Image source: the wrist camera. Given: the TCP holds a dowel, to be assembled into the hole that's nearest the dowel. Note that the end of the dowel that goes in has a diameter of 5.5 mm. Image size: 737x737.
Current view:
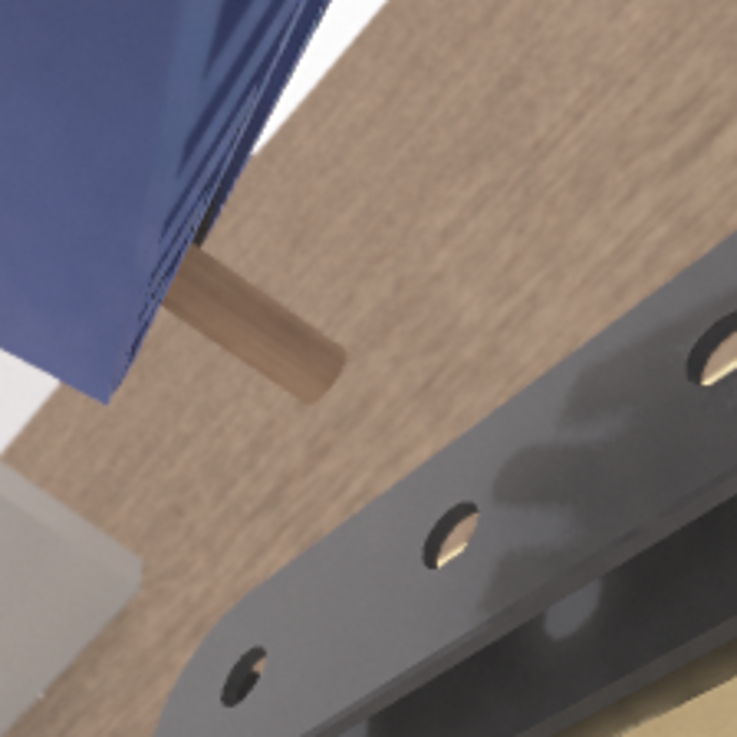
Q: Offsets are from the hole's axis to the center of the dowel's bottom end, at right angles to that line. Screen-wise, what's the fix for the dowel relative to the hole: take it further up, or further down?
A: Take it further down on the screen.

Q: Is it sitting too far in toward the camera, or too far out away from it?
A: Too far out away from it

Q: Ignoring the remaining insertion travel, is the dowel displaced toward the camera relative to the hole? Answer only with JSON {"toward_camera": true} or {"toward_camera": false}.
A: {"toward_camera": false}

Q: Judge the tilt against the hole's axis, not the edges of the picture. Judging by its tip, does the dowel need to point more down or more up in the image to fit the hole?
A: down

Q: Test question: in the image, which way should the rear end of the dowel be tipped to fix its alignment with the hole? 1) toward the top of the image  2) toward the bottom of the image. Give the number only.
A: 1
